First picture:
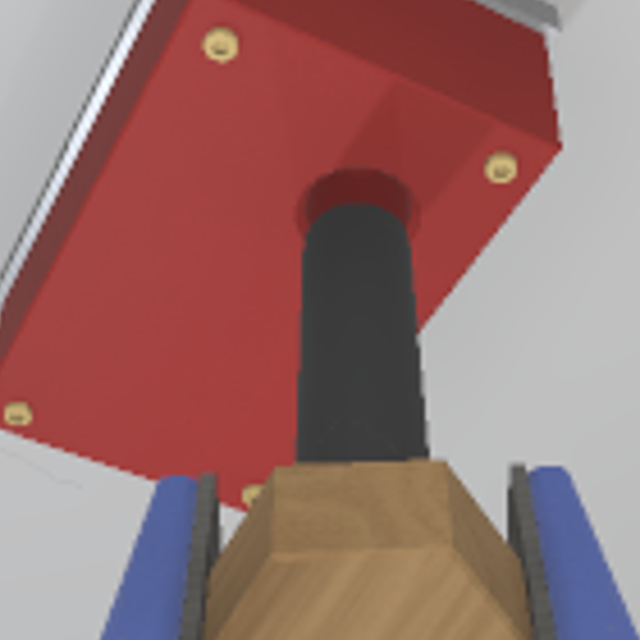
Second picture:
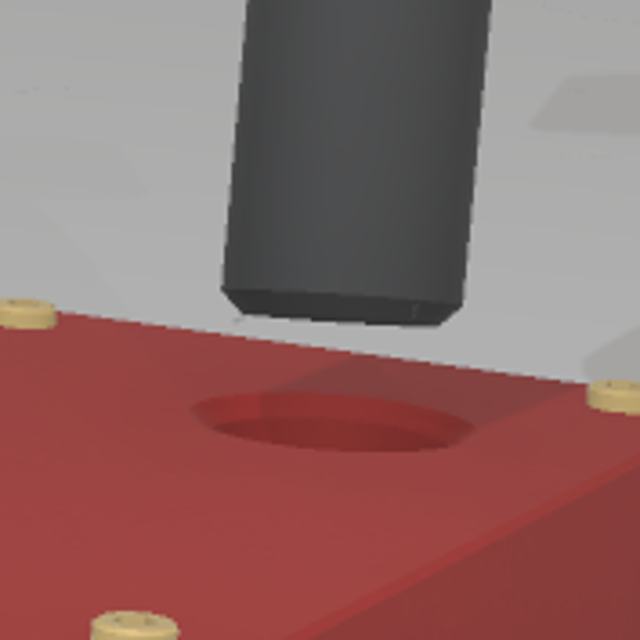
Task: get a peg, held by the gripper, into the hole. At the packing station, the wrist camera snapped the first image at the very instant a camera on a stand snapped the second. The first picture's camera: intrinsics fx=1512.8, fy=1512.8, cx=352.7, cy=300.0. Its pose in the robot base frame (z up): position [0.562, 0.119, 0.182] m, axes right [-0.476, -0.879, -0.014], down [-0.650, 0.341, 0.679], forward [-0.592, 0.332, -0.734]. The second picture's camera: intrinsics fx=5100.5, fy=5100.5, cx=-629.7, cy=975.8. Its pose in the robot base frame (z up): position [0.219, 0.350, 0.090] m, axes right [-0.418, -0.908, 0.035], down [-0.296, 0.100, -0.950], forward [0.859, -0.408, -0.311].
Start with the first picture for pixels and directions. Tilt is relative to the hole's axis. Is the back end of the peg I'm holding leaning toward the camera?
Yes.
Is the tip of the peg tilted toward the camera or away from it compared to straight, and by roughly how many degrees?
Away from the camera, 11.9°
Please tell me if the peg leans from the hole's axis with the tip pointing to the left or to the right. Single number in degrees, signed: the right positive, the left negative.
-1.3
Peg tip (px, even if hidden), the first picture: (356, 245)
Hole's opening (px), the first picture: (357, 216)
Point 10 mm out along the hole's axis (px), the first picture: (357, 268)
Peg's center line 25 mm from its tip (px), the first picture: (359, 354)
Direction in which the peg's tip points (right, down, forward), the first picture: [-0.01, -0.51, 0.86]
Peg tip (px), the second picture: (339, 320)
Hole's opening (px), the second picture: (331, 421)
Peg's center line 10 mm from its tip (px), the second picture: (356, 141)
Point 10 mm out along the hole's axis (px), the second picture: (348, 246)
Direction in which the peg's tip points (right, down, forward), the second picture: [-0.07, 0.99, 0.11]
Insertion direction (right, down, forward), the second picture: [-0.03, 0.95, 0.31]
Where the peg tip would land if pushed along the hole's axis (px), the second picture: (329, 421)
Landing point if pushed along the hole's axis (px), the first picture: (357, 216)
